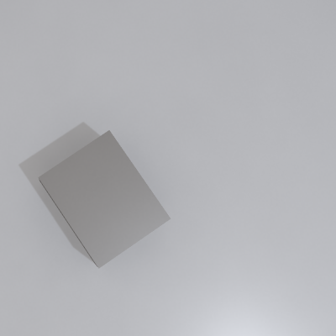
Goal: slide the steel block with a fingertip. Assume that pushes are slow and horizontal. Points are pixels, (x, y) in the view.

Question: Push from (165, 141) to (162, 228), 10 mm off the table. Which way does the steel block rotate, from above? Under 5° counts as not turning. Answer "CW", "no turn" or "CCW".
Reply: CW

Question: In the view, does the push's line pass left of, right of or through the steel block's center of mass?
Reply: Right of it

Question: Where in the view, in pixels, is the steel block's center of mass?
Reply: (101, 199)

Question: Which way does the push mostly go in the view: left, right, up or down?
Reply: down
